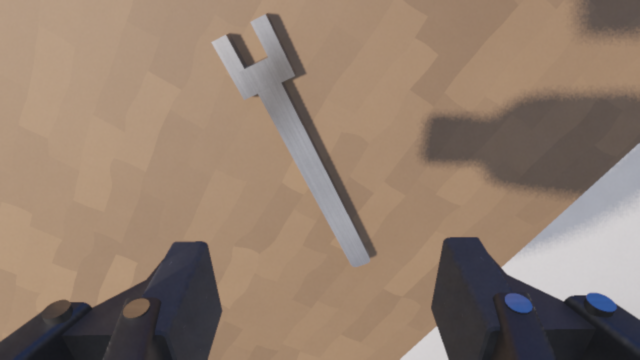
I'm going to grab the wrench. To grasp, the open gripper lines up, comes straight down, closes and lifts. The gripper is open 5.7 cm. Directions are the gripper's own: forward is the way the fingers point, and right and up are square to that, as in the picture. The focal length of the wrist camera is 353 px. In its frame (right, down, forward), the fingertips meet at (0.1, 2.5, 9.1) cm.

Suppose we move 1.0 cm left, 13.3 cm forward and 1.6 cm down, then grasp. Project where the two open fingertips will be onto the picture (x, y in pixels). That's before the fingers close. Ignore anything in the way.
(260, 141) and (353, 139)

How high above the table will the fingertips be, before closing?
0.3 cm

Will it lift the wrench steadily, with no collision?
Yes
